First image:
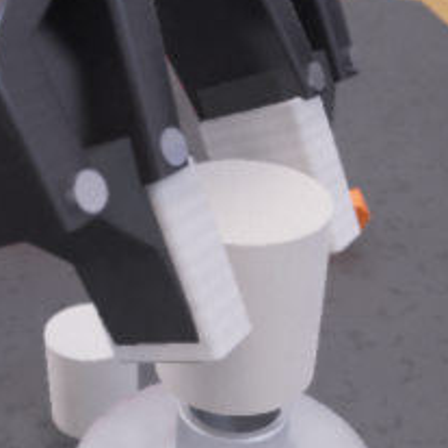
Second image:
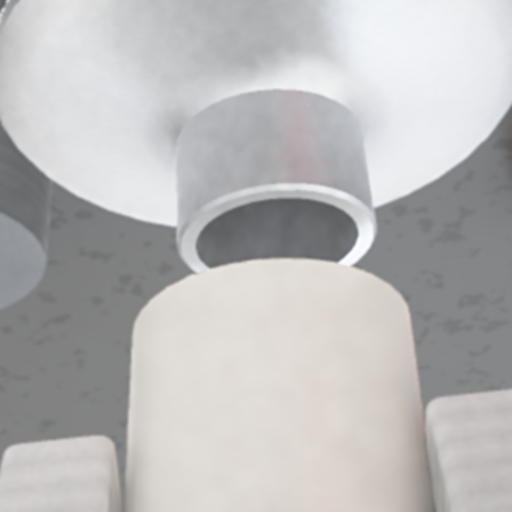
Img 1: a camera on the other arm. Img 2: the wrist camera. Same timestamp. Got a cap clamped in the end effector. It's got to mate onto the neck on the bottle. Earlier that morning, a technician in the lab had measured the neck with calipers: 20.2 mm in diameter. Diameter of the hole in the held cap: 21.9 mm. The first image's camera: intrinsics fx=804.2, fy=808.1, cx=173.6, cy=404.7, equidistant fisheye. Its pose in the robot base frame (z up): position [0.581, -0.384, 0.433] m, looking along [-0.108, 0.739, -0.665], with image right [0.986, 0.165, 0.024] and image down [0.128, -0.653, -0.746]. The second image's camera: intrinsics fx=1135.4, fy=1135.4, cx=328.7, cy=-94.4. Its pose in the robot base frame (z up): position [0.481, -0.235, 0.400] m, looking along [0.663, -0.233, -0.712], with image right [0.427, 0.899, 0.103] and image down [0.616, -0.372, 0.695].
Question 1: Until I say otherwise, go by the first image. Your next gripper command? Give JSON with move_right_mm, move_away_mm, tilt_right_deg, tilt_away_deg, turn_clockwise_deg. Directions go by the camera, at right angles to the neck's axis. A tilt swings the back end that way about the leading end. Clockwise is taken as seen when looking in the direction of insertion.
{"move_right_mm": 0.6, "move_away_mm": 1.0, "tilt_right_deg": 2, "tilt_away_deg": 1, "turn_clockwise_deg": 0}
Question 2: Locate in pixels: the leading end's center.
[234, 362]
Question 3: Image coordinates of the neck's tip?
[234, 400]
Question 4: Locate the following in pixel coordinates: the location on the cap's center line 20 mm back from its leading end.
[239, 259]
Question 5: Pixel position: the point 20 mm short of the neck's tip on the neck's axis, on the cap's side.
[243, 304]
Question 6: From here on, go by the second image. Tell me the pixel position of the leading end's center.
[272, 328]
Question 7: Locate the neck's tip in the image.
[277, 242]
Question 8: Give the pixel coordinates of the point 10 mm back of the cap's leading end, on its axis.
[277, 435]
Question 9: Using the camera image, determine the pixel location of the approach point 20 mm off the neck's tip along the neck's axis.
[293, 447]
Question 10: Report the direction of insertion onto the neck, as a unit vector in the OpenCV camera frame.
[-0.10, -0.69, 0.71]
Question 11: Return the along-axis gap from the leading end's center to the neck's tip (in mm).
9
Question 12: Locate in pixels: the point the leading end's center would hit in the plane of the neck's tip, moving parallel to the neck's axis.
[266, 242]
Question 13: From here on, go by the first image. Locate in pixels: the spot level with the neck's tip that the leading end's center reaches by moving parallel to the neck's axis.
[230, 403]
